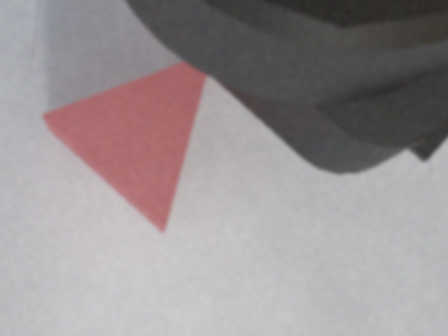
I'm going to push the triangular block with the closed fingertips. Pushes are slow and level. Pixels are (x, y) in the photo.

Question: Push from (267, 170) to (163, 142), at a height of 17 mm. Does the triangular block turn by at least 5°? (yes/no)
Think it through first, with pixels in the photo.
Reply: In the photo, it goes mostly left.
The center of mass is at (139, 138).
The push's line passes through the center of mass.
Pushing left, through the center of mass, slides it with almost no turn.
Answer: no
